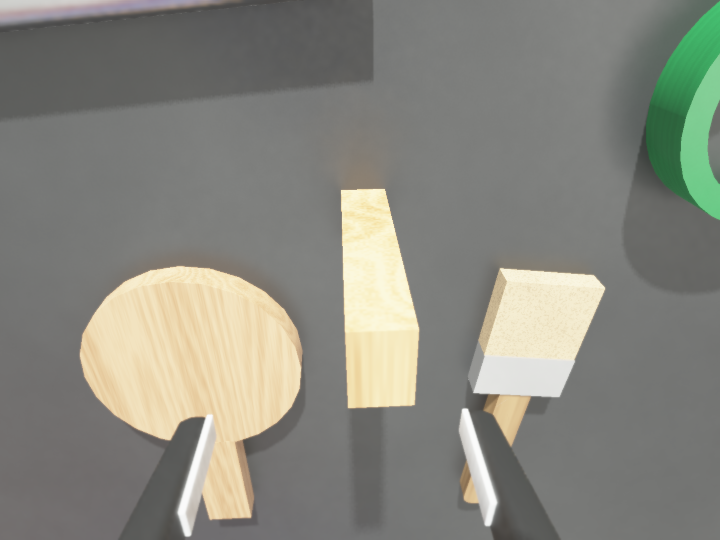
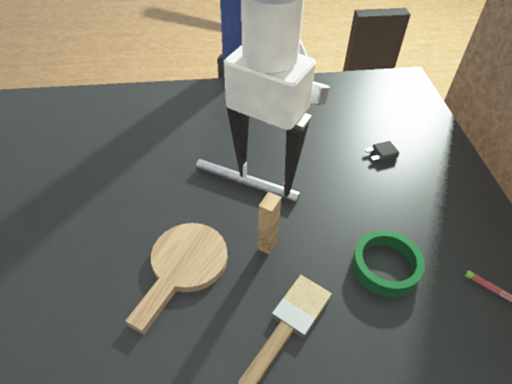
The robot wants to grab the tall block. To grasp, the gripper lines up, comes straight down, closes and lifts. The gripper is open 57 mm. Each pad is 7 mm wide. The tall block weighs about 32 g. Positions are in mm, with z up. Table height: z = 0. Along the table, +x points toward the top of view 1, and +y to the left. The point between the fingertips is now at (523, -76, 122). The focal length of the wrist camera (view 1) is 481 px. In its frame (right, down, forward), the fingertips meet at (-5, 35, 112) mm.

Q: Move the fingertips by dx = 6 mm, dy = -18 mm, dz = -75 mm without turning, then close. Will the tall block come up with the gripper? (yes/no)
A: yes

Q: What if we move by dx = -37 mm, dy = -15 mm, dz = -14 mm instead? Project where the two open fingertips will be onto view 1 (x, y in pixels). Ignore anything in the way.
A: (295, 475) and (486, 469)

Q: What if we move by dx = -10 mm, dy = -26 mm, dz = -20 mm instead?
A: (331, 390) and (533, 386)
